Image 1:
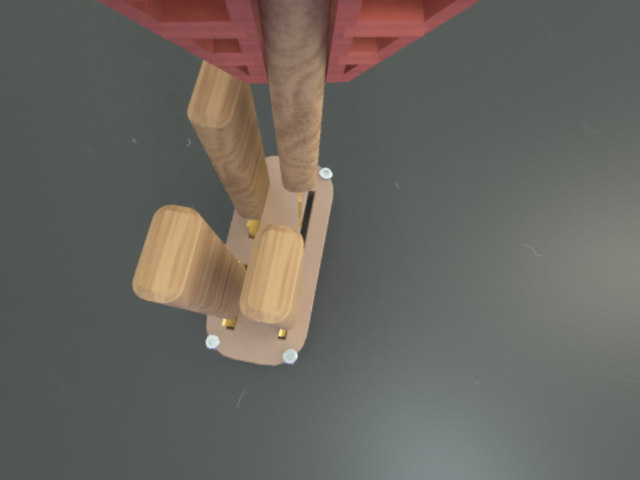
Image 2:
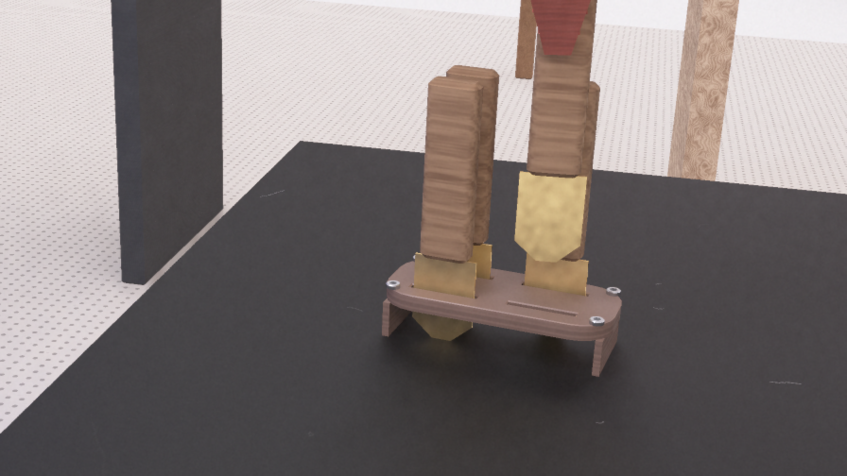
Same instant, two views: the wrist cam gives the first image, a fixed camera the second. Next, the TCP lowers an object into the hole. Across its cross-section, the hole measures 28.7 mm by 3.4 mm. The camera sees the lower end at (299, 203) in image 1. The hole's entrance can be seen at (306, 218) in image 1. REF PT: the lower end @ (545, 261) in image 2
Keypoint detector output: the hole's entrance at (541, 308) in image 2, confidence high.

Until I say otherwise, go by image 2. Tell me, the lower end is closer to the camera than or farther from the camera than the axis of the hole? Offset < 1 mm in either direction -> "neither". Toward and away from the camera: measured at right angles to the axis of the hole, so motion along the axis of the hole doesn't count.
farther
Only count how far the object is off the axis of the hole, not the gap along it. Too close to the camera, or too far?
Too far.
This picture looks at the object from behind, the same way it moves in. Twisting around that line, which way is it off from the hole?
Counterclockwise.
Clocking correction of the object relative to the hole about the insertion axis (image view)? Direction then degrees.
CW 13 deg
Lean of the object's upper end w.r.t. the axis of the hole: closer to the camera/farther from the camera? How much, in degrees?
0 degrees
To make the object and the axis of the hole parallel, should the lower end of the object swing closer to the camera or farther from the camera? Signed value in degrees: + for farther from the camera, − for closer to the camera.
0
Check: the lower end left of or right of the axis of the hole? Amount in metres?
0.0001 m right
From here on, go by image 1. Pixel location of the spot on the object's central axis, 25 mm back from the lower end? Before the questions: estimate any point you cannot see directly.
(298, 179)
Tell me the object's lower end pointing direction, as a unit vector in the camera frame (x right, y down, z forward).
[-0.04, 0.26, 0.97]
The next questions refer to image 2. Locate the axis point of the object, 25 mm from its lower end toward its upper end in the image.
(550, 202)
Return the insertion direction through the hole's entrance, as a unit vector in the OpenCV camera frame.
[-0.05, 0.93, 0.35]
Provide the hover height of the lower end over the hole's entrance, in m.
0.0195
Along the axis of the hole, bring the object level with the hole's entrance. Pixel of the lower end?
(541, 305)
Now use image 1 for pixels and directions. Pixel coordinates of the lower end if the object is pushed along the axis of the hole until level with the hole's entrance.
(299, 218)
